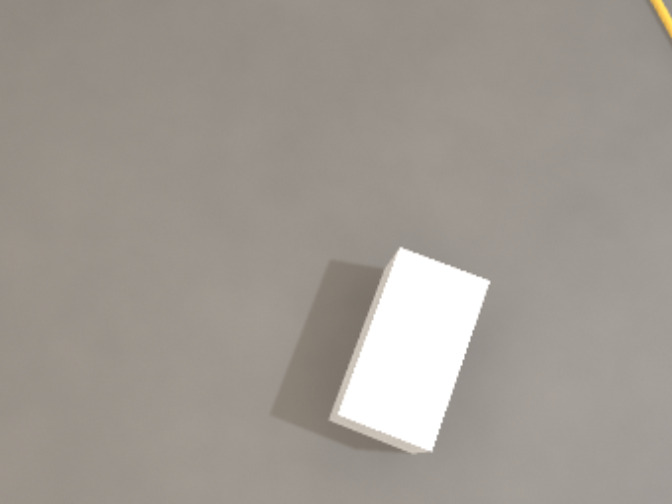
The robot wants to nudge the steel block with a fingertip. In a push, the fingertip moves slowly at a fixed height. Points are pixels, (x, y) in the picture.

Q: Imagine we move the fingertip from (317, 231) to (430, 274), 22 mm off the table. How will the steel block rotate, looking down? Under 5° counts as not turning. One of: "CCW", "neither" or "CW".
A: CW
